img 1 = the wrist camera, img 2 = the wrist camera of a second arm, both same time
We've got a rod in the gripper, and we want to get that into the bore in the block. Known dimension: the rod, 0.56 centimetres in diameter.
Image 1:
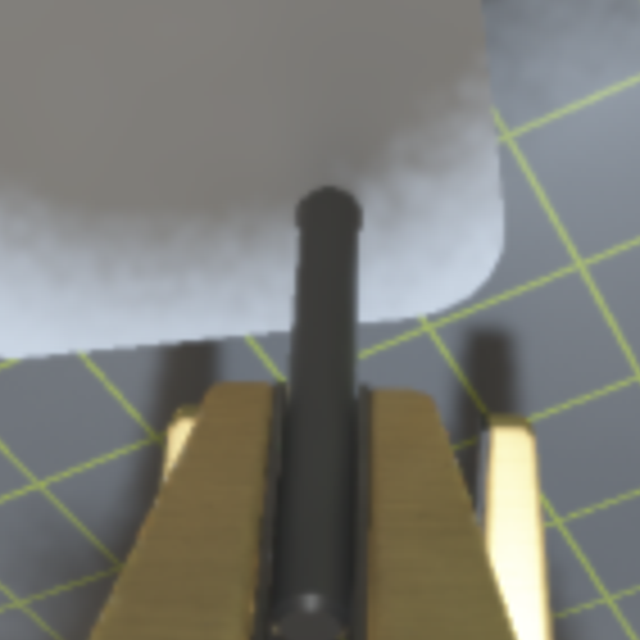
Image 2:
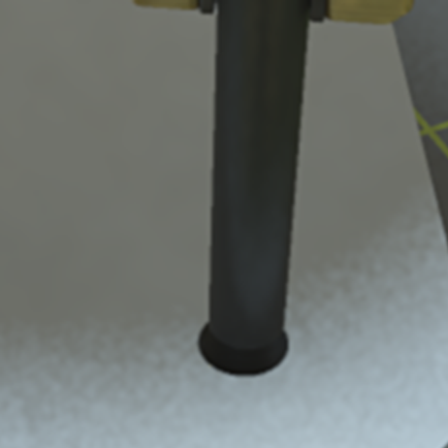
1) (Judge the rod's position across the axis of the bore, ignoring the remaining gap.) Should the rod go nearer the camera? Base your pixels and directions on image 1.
No

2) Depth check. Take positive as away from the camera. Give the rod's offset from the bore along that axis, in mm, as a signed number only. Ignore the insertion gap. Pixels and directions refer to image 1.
-1.4

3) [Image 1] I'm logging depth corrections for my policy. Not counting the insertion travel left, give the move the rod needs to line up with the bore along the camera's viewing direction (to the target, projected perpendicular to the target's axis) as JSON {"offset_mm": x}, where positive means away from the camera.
{"offset_mm": 1.4}
